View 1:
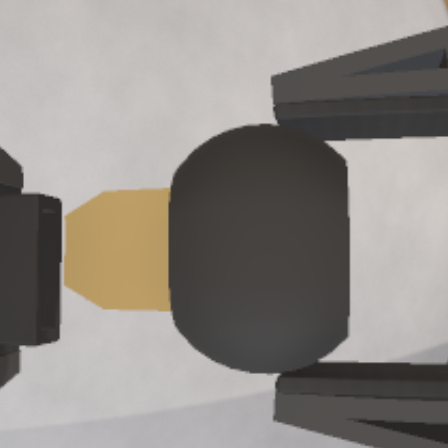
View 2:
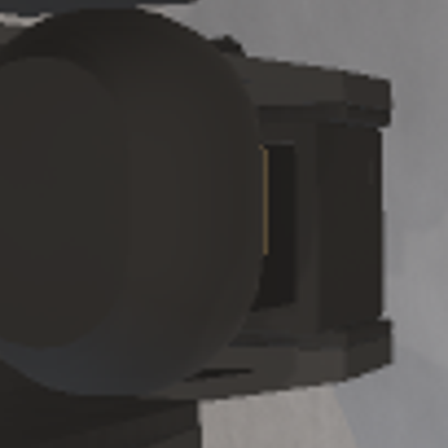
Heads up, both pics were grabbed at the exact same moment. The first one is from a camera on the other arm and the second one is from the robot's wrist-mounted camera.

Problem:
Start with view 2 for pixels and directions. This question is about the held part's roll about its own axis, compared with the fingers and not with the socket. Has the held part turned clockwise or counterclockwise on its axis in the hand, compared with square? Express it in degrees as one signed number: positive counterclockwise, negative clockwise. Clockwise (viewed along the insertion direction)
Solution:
0

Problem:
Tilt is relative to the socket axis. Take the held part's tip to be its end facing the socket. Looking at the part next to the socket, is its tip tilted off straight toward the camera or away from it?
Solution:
Its tip is tilted off toward the camera.

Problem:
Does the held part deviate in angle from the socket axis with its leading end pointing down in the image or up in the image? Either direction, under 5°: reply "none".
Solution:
none

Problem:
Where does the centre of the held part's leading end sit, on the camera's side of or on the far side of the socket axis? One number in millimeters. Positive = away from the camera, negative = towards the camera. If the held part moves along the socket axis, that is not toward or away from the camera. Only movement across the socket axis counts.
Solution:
0

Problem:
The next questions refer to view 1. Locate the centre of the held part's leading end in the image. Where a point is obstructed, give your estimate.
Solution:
[68, 250]

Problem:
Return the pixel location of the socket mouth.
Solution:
[49, 269]

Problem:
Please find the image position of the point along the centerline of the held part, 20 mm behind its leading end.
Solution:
[193, 249]

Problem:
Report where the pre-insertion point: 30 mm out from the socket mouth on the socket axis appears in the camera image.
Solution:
[239, 271]

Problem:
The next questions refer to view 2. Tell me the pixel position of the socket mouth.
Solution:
[271, 228]

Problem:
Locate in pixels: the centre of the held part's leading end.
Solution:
[254, 201]

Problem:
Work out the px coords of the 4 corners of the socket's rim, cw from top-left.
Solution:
[246, 142], [295, 141], [296, 314], [247, 313]

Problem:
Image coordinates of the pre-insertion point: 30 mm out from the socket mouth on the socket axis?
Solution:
[150, 236]

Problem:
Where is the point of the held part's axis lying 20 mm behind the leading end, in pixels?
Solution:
[167, 201]

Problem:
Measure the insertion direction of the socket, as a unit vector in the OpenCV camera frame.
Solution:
[0.52, 0.00, 0.85]

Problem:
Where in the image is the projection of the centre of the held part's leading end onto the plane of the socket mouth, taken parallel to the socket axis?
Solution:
[266, 201]

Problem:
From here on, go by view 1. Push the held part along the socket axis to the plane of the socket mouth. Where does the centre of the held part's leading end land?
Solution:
[48, 251]
